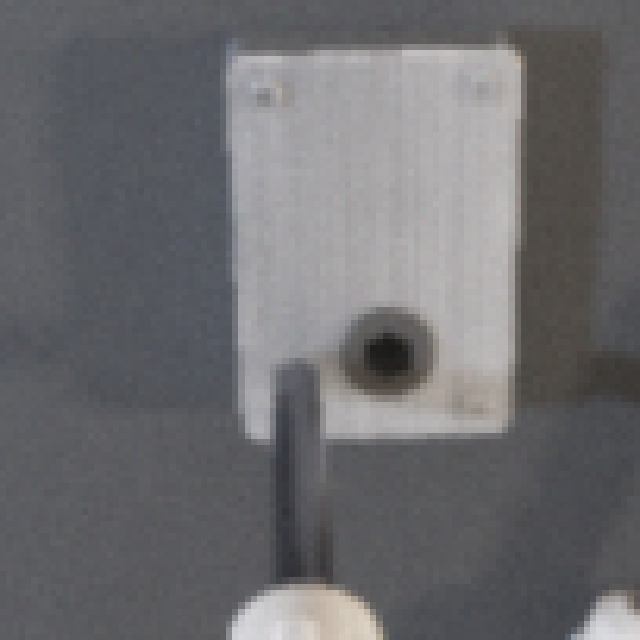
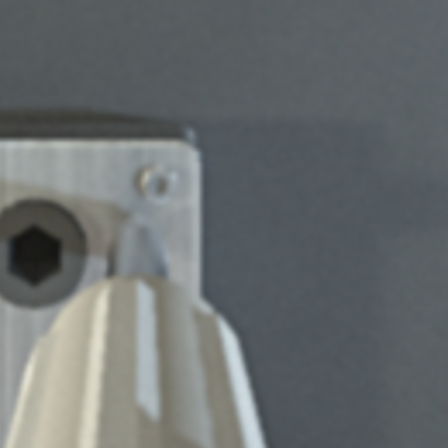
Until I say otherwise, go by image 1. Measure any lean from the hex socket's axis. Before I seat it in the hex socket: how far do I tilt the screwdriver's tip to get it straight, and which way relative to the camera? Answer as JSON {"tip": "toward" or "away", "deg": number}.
{"tip": "away", "deg": 6}

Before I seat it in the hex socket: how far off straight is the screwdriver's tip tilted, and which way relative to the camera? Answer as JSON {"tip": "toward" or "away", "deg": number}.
{"tip": "toward", "deg": 6}

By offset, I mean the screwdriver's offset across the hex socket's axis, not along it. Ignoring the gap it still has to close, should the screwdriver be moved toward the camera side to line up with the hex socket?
Yes

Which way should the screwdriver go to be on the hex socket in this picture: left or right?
right

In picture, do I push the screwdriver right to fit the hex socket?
Yes

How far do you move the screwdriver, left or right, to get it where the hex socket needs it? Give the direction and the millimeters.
14.3 mm right
